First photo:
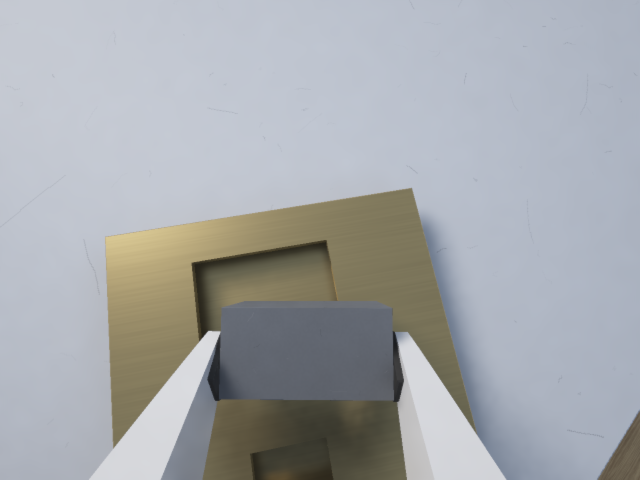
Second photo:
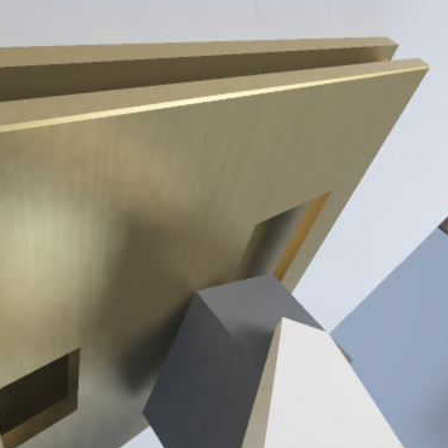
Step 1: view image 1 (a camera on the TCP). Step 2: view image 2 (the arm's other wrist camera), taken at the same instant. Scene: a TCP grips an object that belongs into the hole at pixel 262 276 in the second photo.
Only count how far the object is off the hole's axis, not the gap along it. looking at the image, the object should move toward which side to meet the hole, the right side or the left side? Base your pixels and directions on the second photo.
the right side
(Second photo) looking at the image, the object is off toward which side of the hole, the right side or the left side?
the left side
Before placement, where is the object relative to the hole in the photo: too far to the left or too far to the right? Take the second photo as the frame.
It's too far to the left.
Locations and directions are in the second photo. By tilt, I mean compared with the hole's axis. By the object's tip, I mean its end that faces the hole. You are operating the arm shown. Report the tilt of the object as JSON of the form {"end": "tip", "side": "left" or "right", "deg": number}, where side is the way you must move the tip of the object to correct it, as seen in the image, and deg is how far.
{"end": "tip", "side": "left", "deg": 3}
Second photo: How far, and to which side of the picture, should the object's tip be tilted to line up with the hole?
3° to the left
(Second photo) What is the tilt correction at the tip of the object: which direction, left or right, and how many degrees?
Left, 3°
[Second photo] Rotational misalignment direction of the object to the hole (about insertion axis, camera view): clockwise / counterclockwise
clockwise
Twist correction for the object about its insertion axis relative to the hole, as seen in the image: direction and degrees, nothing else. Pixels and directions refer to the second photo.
counterclockwise 10°
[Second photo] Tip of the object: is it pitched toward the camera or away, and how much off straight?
Away, 8°
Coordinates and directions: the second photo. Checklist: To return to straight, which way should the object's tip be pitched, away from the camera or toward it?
The tip should be pitched 8° toward the camera.
